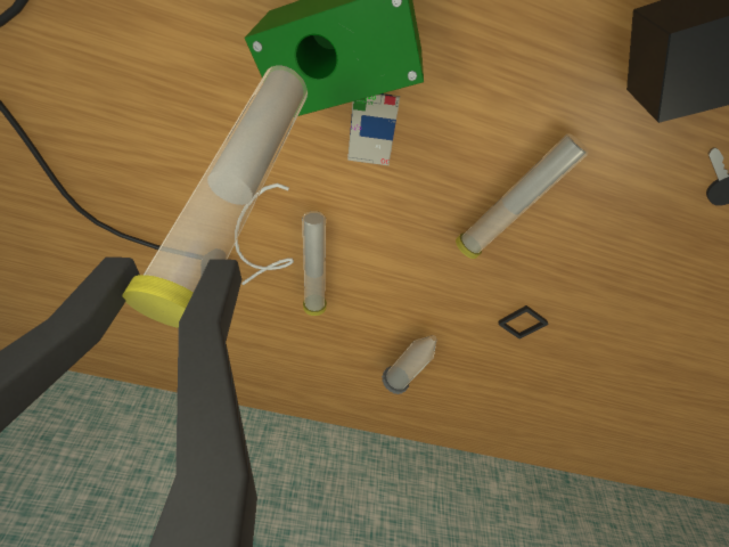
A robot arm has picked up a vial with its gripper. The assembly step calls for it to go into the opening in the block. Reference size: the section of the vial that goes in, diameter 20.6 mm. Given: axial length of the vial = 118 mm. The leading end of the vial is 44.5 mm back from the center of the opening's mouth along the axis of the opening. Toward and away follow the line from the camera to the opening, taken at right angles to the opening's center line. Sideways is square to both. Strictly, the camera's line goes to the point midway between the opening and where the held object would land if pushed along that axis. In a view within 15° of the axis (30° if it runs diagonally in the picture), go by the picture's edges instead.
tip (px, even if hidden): [286, 85]
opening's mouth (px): [316, 58]
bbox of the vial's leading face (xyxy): [267, 66, 305, 103]
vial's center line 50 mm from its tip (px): [245, 160]
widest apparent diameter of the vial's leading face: 43 px
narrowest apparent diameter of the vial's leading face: 31 px
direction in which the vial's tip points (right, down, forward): [0.23, -0.83, 0.51]
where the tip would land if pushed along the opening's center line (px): [303, 53]
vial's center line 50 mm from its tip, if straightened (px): [258, 137]

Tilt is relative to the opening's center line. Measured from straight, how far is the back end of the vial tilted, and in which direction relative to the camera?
16°, away from the camera

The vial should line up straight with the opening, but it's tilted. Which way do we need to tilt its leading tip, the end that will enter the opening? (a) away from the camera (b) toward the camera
a

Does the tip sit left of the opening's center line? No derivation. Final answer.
yes

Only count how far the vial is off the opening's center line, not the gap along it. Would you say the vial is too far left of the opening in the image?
Yes
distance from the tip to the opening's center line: 6.9 mm
